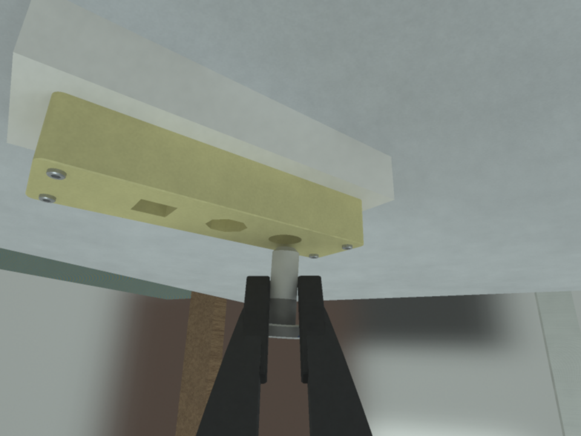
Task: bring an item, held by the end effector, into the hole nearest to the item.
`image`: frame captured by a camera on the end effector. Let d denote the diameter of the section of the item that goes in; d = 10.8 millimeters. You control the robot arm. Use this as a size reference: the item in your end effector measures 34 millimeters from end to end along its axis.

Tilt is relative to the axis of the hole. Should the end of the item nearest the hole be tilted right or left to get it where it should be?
left

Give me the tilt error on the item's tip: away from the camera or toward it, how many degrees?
Toward the camera, 5°

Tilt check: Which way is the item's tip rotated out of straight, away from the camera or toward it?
The tip is rotated 5° toward the camera.

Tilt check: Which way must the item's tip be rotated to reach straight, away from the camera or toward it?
The tip must be rotated 5° away from the camera.

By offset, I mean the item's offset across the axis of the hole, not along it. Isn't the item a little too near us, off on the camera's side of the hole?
No
